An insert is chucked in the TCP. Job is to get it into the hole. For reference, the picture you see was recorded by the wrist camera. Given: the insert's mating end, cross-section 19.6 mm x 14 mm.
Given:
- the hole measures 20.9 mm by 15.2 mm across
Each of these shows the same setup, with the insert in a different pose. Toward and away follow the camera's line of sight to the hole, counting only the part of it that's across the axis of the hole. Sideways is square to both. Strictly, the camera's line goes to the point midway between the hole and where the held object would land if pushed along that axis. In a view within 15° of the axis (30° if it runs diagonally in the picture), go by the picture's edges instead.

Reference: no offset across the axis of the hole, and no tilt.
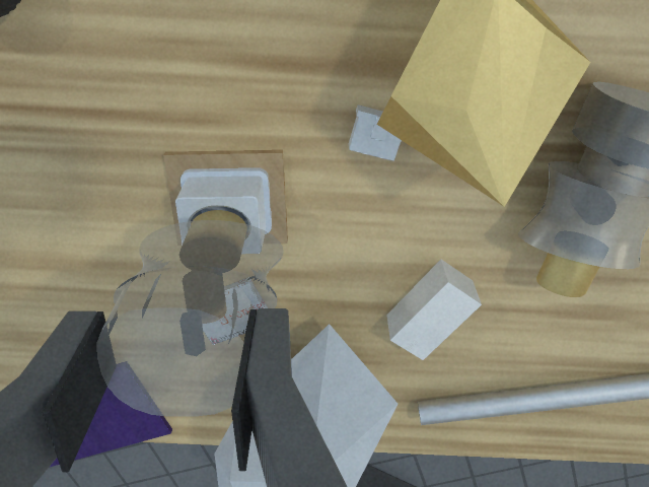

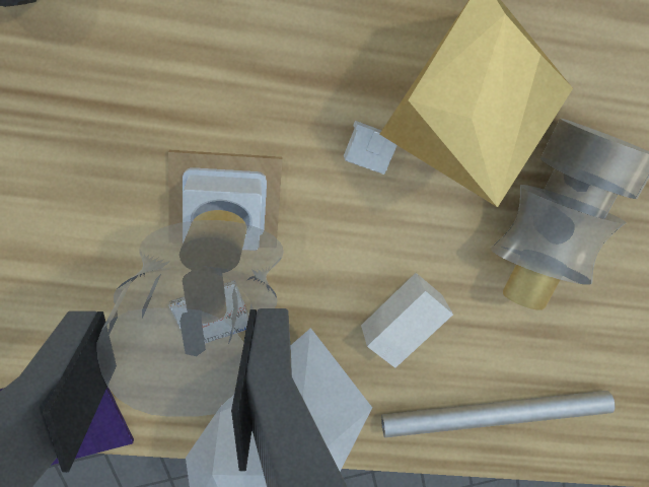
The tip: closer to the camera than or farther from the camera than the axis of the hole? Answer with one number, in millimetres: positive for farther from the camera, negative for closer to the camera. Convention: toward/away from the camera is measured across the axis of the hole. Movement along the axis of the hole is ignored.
-1.8

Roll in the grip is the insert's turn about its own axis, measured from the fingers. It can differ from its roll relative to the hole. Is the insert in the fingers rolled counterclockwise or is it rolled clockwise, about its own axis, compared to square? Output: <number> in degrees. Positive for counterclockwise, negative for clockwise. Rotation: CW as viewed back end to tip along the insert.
0

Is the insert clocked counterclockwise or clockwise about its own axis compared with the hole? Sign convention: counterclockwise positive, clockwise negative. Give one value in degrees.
7

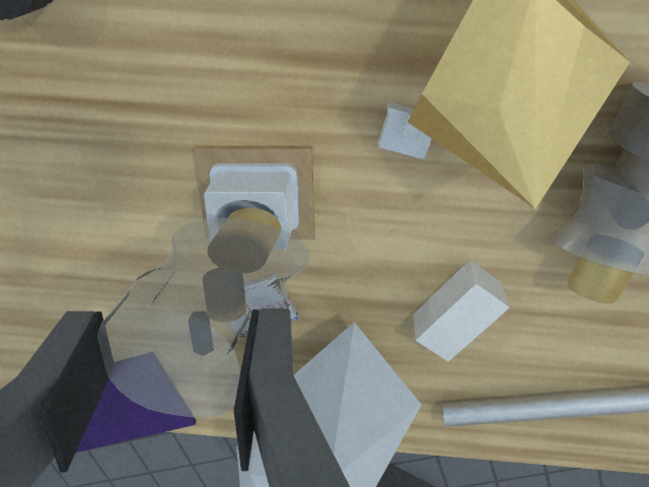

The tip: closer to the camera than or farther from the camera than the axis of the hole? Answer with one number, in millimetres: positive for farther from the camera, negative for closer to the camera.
-1.2

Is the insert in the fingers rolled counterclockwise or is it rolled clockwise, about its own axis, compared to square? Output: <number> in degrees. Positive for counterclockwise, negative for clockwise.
0

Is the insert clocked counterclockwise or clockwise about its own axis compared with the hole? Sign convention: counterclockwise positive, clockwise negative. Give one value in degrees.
0
